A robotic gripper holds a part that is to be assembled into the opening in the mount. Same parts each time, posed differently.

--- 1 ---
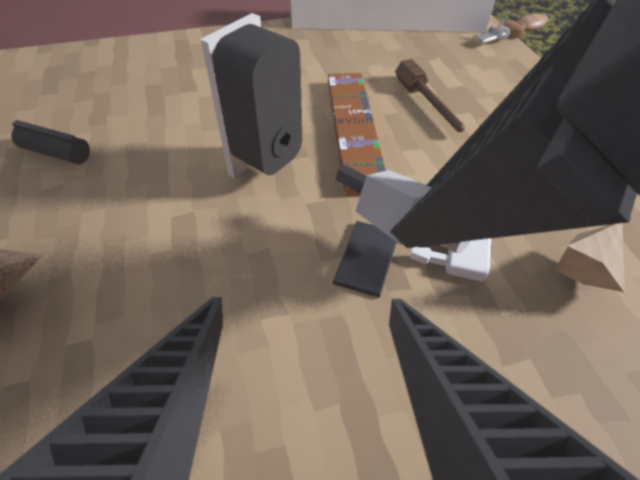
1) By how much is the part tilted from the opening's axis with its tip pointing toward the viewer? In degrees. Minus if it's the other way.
-6
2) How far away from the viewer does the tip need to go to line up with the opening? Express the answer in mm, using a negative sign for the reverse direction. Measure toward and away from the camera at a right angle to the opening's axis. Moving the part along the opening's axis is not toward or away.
+1.8
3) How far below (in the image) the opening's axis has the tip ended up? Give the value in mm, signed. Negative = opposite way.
+1.5
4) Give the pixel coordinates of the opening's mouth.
(285, 141)
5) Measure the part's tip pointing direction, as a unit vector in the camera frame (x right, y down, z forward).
[-0.73, -0.48, 0.47]
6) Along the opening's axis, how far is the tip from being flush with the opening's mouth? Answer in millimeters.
37.1 mm

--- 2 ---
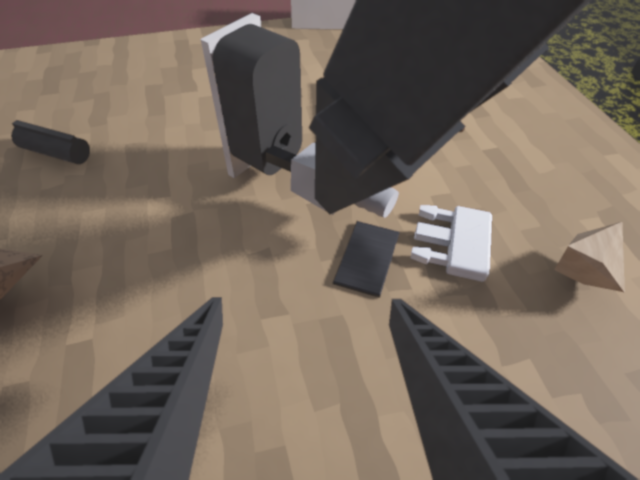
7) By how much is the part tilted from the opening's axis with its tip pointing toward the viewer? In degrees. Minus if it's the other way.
+4
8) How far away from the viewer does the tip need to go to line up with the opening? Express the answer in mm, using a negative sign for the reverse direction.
+8.1
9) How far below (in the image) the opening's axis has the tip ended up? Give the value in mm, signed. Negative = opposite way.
+9.0
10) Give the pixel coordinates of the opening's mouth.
(285, 141)
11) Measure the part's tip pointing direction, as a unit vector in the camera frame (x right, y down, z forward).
[-0.85, -0.41, 0.33]
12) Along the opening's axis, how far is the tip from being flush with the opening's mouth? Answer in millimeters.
0.6 mm

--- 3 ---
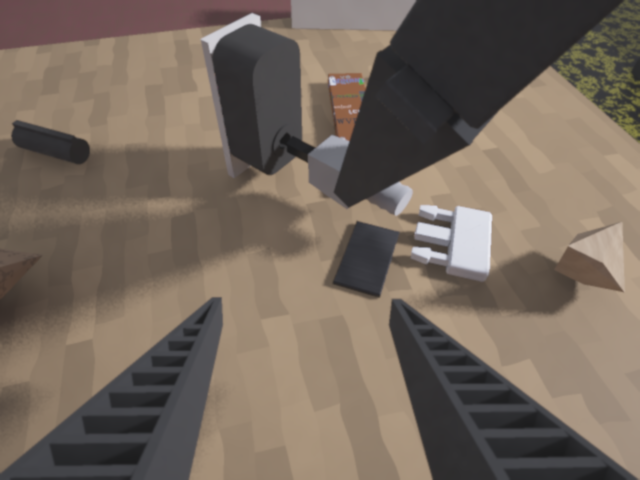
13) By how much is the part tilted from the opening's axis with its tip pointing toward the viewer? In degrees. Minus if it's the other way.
0
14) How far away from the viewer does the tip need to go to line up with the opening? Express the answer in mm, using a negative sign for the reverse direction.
0.0
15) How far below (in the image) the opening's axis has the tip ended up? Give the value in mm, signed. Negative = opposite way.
0.0
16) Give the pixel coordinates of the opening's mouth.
(285, 141)
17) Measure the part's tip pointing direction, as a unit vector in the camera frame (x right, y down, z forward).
[-0.79, -0.48, 0.38]
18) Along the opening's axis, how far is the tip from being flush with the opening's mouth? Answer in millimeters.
3.9 mm
